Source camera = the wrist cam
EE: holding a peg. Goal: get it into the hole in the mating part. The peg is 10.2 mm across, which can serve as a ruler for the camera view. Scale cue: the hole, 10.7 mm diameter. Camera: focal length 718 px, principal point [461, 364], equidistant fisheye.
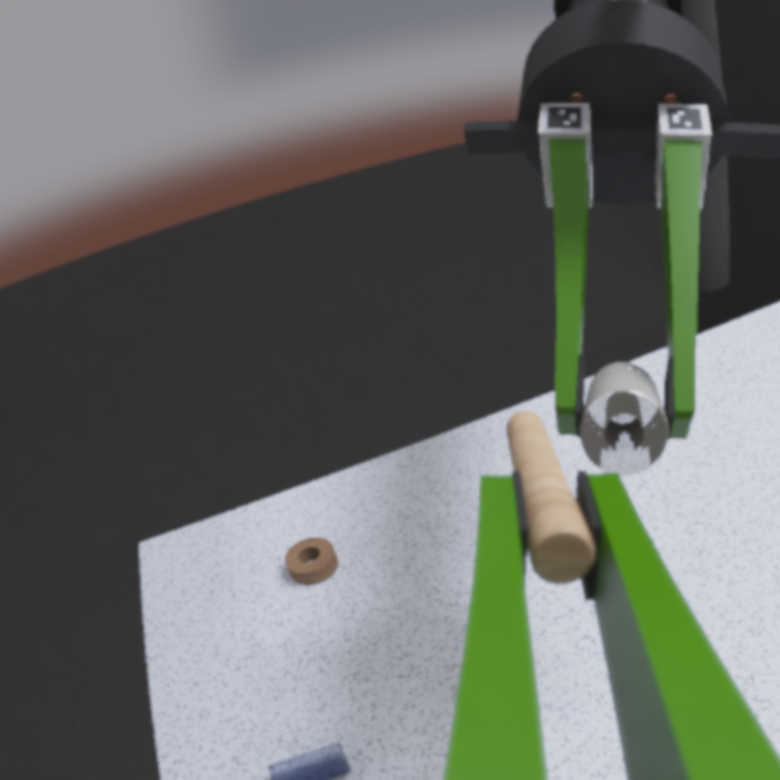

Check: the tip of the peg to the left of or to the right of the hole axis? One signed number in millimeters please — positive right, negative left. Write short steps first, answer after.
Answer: Tip at [524, 428], hole at [624, 434]
Gap along the axis ≈ 2.4 mm
Pushed straight in, it lands at [525, 426]
Its miss has a component of 98.7 px left
Scale that way ≈ 3.78 px/mm
Offset = 98.7 / 3.78 = 26.1 mm
Answer: -26.1

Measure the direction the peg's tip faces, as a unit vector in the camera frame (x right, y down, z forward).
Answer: [0.01, -0.16, 0.99]

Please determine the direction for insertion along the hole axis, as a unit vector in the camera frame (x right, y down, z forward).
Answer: [0.21, -0.16, 0.97]

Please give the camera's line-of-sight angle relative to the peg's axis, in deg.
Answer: 15°

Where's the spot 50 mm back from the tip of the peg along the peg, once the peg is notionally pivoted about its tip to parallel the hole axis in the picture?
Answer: [492, 490]

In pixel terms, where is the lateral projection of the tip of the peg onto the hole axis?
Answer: [624, 436]
